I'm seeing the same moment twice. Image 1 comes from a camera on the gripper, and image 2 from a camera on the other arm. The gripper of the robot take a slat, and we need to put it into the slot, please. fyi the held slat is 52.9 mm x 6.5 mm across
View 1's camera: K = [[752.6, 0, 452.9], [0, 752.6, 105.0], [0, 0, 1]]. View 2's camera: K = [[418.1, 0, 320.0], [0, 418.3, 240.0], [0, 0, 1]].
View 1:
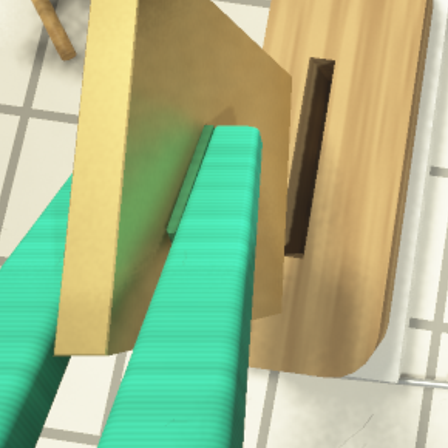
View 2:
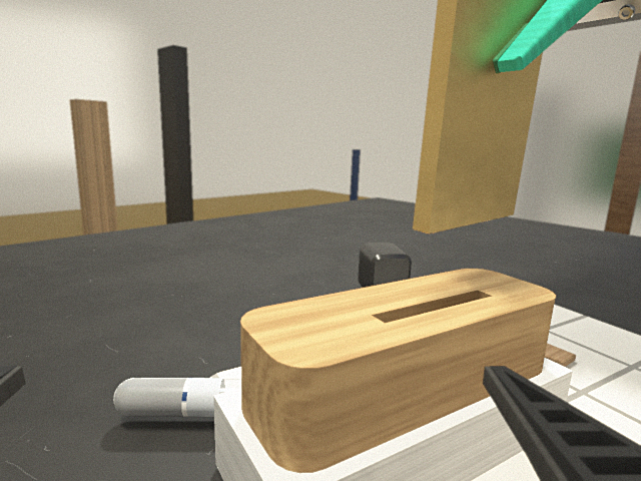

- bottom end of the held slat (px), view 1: [273, 191]
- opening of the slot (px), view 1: [306, 155]
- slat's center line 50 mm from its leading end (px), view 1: [186, 162]
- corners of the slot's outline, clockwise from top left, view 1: [309, 56], [335, 60], [303, 258], [276, 255]
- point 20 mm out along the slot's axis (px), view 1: [290, 146]
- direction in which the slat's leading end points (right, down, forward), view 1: [0.04, 0.20, 0.98]
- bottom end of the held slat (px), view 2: [467, 221]
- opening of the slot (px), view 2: [436, 304]
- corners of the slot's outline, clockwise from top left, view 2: [371, 315], [477, 290], [492, 296], [384, 323]
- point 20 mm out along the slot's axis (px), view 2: [442, 251]
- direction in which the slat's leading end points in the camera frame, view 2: [-0.04, 0.96, 0.29]
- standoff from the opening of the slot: 29.6 mm
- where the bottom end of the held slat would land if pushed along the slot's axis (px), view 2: [458, 299]
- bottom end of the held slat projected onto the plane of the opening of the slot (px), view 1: [299, 198]
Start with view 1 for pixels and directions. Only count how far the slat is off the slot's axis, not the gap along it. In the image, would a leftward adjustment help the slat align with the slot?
No
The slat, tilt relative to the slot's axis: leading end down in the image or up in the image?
down
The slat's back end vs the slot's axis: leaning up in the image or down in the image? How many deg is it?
up, 2°
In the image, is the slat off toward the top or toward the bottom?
Bottom
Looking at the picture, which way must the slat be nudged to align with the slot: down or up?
Up
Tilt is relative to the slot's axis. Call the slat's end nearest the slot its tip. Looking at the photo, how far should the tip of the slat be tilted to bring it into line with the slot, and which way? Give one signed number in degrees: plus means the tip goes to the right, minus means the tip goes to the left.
-3°
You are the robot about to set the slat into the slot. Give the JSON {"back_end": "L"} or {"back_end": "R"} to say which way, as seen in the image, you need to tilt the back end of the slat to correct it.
{"back_end": "R"}
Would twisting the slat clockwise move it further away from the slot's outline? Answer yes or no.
No
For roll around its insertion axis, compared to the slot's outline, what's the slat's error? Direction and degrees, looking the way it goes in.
Counterclockwise 7°
